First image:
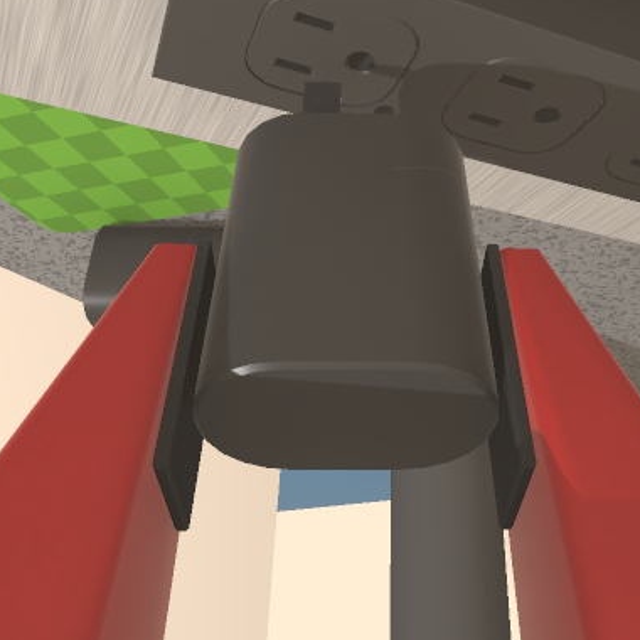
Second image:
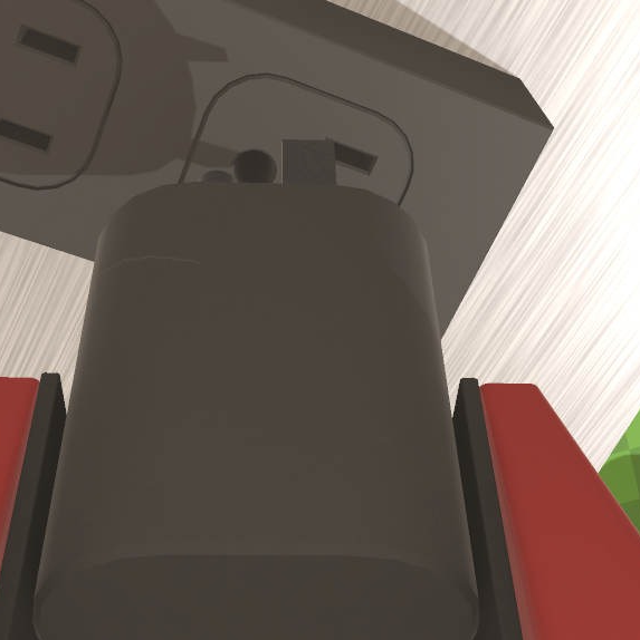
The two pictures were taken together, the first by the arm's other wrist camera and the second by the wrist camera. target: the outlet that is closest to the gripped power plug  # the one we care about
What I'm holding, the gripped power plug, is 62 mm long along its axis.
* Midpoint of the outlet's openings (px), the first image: (331, 54)
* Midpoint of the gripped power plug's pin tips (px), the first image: (351, 113)
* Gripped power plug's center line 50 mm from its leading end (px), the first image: (348, 340)
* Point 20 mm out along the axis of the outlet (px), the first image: (325, 143)
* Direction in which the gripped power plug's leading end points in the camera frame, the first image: [-0.02, -0.70, 0.72]
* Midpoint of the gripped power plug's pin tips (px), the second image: (264, 184)
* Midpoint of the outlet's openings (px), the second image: (294, 184)
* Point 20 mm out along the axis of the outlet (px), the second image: (300, 250)
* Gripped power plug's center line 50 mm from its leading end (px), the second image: (259, 513)
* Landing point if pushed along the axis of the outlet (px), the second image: (263, 154)
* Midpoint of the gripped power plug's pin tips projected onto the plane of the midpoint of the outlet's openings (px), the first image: (353, 70)

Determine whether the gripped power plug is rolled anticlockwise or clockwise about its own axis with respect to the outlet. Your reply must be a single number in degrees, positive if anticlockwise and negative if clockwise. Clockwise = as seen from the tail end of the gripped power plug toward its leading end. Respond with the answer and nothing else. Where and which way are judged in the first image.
20

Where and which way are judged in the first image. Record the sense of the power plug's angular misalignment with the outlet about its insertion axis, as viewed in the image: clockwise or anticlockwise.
anticlockwise

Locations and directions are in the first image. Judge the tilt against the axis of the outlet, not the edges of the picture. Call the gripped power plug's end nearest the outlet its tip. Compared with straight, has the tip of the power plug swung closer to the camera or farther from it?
farther

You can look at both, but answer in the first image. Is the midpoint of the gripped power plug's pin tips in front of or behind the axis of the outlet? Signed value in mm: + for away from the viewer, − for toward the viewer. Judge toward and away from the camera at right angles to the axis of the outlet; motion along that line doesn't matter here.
4.2

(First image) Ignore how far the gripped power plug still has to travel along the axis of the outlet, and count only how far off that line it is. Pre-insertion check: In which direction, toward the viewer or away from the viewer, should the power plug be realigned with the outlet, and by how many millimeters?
Toward the viewer, 4.2 mm

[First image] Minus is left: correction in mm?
-4.3 mm

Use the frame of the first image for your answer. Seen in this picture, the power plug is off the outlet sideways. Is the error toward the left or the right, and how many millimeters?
Toward the right, 4.3 mm

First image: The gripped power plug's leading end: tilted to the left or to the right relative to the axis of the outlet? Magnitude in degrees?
Left, 1 deg

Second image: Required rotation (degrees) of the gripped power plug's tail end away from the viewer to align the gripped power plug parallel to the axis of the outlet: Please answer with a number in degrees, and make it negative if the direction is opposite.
-15

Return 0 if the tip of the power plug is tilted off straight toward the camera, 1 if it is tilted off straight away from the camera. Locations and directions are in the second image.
0
